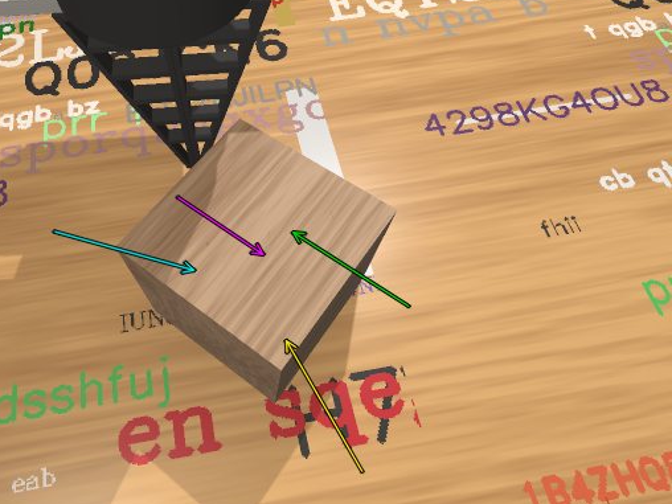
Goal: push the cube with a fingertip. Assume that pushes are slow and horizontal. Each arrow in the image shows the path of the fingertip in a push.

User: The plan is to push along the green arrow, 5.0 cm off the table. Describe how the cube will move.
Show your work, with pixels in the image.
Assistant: The push goes from (408, 306) to (293, 232).
In the image, it goes mostly left.
The center of mass is at (258, 268). Projected to the push's height, it's at (258, 247).
The push's line passes above the center of mass.
Pushing left, above the center of mass, turns it counterclockwise.
Answer: It slides, and turns counterclockwise by about 20° (seen from above).
